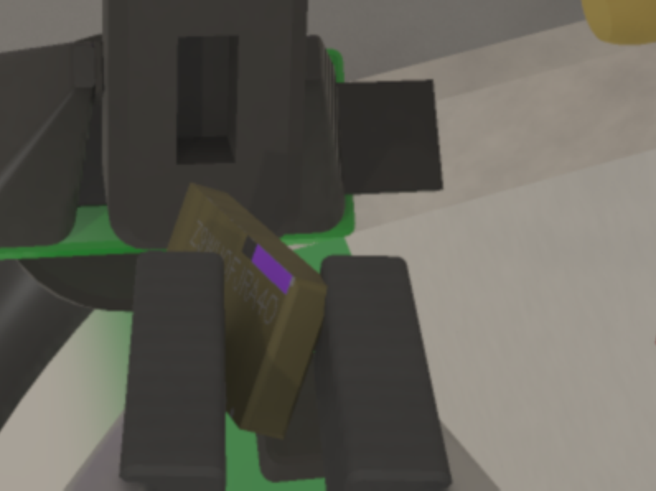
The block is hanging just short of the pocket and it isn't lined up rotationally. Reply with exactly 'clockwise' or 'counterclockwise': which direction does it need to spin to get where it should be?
counterclockwise

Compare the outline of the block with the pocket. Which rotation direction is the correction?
Counterclockwise

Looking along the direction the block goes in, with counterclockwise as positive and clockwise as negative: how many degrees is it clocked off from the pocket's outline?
-22°

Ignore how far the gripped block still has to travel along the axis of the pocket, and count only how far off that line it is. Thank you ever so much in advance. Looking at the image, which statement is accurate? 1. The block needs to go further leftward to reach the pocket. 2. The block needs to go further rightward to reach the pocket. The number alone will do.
2

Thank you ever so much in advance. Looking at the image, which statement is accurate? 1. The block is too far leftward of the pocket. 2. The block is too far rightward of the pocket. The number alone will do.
1

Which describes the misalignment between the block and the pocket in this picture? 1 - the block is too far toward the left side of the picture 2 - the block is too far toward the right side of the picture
1

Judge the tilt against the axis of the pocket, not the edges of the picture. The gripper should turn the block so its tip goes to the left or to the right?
So the tip goes to the right.

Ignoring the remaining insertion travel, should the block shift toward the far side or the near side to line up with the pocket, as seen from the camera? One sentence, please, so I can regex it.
It should shift toward the near side.

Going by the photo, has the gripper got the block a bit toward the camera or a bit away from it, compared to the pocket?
A bit away from the camera, 5.2 mm.

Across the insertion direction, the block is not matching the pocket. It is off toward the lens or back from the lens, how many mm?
Back from the lens, 5.2 mm.

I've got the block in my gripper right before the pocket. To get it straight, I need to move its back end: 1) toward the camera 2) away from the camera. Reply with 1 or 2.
2

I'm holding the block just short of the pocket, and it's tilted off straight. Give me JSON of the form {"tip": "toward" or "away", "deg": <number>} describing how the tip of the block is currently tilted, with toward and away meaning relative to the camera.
{"tip": "away", "deg": 7}

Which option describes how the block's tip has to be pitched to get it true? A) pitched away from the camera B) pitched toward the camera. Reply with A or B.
B

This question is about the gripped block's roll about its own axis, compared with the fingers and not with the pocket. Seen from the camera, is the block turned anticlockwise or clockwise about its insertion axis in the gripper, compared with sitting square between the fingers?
Clockwise

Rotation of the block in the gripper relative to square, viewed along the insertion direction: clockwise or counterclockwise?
Clockwise
